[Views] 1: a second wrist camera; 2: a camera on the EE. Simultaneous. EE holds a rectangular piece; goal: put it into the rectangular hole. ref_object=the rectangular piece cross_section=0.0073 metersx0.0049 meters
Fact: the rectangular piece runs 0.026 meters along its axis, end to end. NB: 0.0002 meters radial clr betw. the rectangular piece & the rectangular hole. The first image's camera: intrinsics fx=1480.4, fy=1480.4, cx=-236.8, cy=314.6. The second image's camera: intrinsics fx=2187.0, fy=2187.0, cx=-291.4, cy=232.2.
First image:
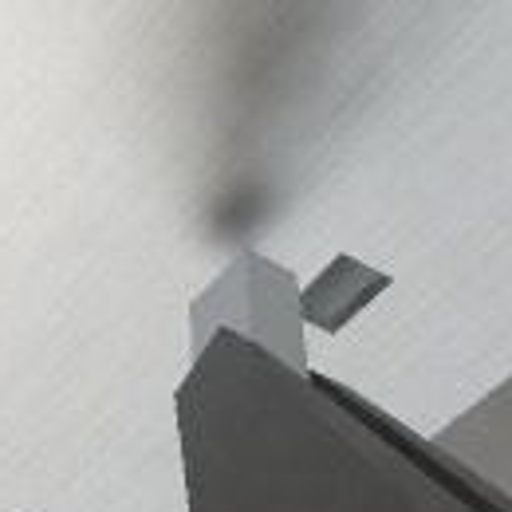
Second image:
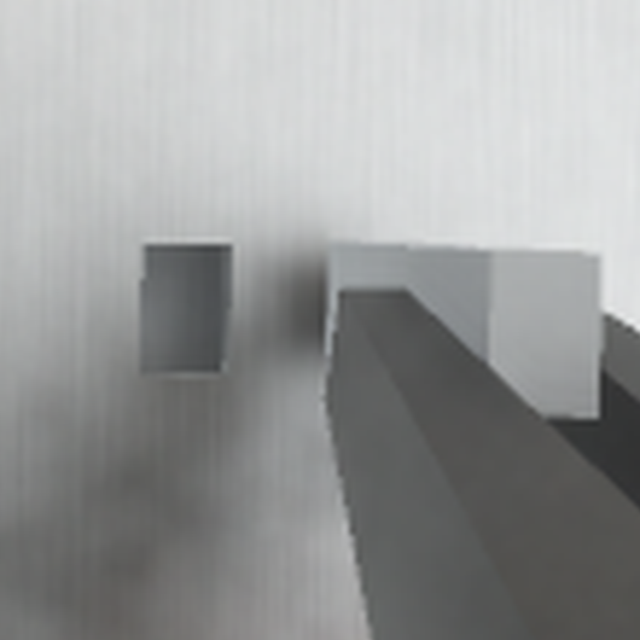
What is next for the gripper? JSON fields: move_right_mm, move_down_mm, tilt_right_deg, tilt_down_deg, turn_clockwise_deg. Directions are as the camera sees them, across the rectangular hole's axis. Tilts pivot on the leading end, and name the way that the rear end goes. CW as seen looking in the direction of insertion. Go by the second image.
{"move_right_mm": -9.4, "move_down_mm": 0.4, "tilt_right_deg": 0, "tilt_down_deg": 0, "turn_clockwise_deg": 0}
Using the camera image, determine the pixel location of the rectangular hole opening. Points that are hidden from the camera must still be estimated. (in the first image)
[337, 294]
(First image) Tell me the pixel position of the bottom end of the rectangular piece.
[242, 289]
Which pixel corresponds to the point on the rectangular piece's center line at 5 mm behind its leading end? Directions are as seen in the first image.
[245, 331]
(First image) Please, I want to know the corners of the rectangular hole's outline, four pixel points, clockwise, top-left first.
[282, 309], [342, 252], [395, 279], [333, 335]
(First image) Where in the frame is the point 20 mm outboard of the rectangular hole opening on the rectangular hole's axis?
[364, 475]
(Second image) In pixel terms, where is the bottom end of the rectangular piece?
[371, 306]
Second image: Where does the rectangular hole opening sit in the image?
[185, 309]
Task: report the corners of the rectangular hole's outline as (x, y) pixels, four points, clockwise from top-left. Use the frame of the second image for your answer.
[141, 242], [232, 244], [230, 376], [139, 374]
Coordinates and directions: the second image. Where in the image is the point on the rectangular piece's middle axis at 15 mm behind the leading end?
[462, 321]
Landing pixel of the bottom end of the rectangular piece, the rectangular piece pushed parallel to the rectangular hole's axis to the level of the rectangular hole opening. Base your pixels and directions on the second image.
[347, 303]
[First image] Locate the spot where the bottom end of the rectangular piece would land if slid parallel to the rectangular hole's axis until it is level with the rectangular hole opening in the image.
[239, 252]
